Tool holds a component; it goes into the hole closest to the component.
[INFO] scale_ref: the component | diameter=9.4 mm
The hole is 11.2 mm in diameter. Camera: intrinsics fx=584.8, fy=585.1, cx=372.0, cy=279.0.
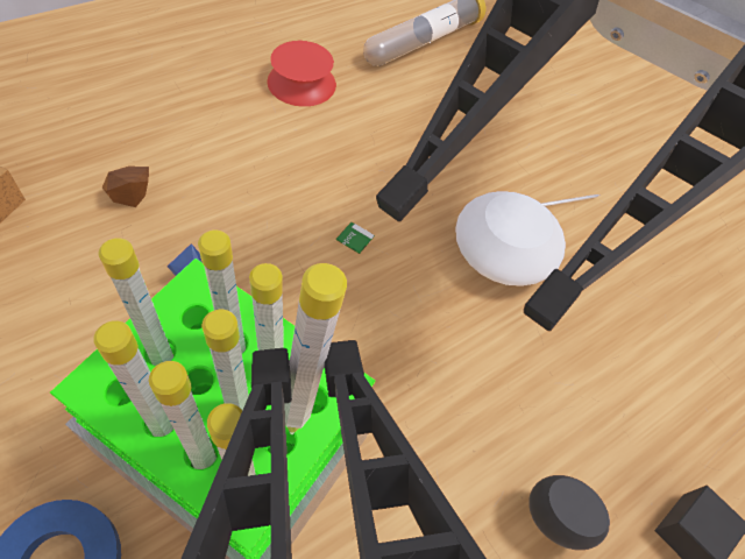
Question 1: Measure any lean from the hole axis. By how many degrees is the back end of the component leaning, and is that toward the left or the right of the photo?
4°, toward the right.
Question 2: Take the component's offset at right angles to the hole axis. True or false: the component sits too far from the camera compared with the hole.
False
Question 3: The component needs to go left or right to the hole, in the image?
Left
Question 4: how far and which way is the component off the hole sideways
4.1 mm right
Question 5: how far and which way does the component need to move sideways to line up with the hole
4.1 mm left
